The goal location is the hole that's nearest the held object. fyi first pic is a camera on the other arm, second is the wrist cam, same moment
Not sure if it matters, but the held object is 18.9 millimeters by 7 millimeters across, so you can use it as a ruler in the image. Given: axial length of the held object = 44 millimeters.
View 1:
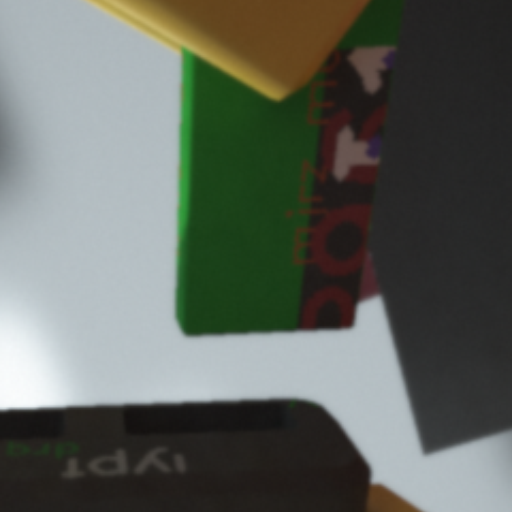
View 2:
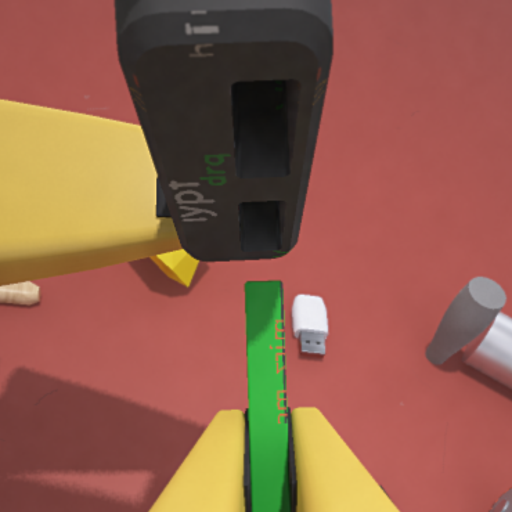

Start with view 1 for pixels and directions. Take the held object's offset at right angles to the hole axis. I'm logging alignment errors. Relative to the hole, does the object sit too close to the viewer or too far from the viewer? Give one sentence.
It sits too far from the viewer.
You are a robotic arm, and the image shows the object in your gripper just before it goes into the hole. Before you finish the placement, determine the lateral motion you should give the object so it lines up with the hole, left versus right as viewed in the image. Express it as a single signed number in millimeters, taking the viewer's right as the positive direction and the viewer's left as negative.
-5.4 mm
